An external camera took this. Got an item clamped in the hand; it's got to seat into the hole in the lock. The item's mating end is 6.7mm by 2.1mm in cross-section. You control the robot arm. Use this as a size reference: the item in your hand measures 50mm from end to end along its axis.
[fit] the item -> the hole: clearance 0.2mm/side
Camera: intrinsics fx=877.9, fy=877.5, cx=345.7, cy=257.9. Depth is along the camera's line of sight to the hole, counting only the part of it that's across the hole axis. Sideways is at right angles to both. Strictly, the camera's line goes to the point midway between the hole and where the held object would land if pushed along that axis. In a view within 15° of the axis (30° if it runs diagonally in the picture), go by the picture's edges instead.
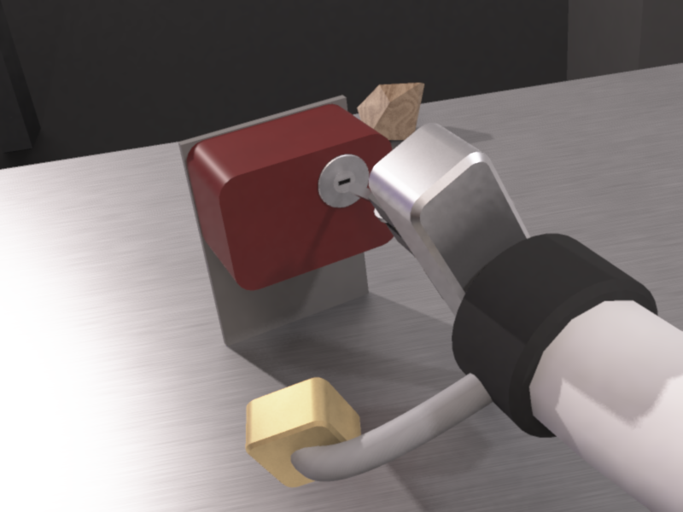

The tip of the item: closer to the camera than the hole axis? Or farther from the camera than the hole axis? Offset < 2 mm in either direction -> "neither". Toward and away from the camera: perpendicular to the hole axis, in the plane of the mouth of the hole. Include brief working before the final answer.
Tip at (351, 186), hole at (344, 181)
Gap along the axis ≈ 5.2 mm
Pushed straight in, it lands at (346, 182)
Its miss has a component of 2.3 px farther from the camera
Scale that way ≈ 1.56 px/mm
Offset = 2.3 / 1.56 = 1.5 mm
=> neither
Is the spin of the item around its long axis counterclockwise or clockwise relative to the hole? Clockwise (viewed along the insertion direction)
counterclockwise
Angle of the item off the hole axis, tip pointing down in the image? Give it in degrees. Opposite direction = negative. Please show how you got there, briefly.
Tip at (351, 186)
10 mm back along its center line: (361, 190)
If it were straight, that would be at (359, 193)
The difference has a component of 2.9 px up in the image
At about 1.95 px/mm, that's 2.9 / 1.95 = 1.5 mm
Its rear end leans asin(1.5 / 10) = 9° that way, so its tip points down in the image
=> 9
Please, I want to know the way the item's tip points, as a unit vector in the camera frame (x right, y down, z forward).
[-0.51, -0.30, 0.81]
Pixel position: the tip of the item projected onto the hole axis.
(348, 185)
